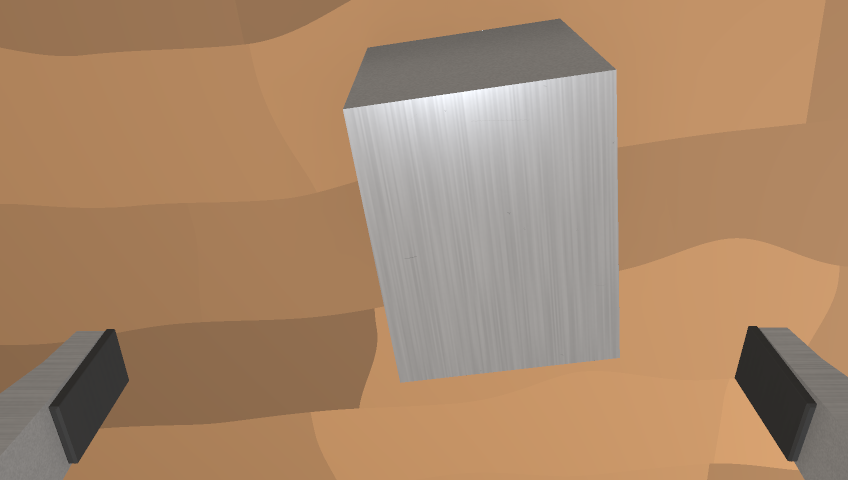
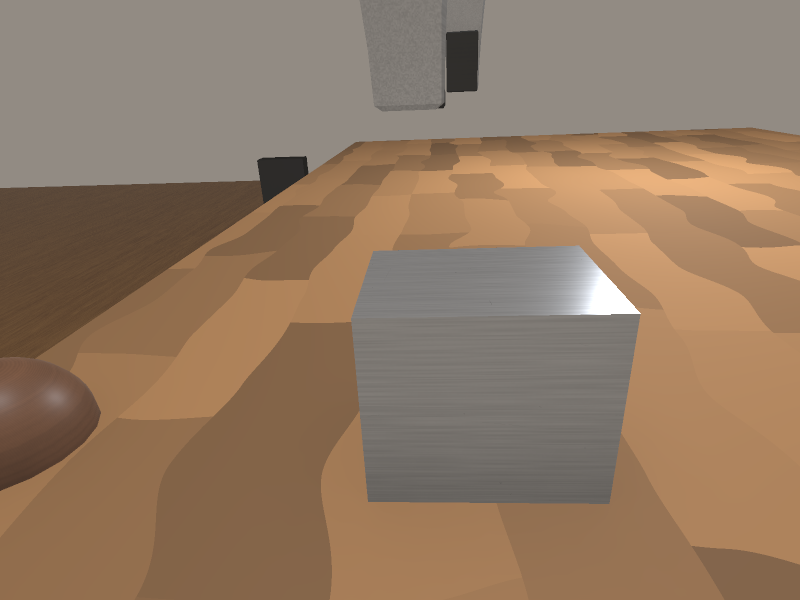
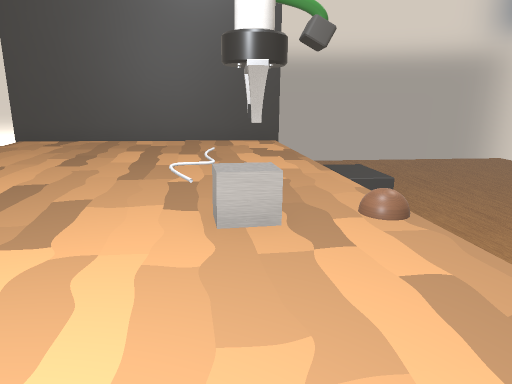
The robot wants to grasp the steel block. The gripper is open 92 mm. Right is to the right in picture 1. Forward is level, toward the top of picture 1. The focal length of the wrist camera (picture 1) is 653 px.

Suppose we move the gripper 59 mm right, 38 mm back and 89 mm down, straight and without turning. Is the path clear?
No.

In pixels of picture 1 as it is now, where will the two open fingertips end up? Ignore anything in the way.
[471, 273] and [784, 271]

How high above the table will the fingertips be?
23 mm
